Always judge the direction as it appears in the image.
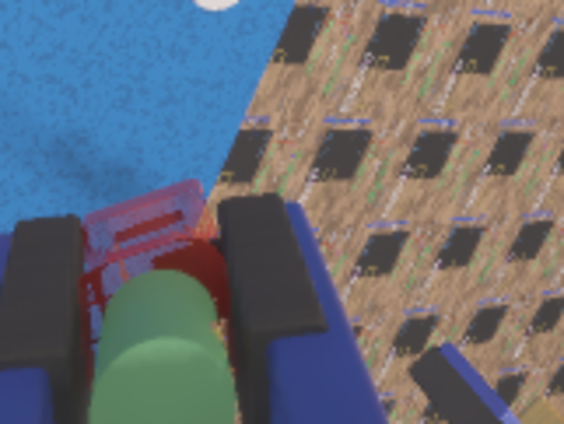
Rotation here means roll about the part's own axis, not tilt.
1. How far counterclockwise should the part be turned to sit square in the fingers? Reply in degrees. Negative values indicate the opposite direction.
-12.0
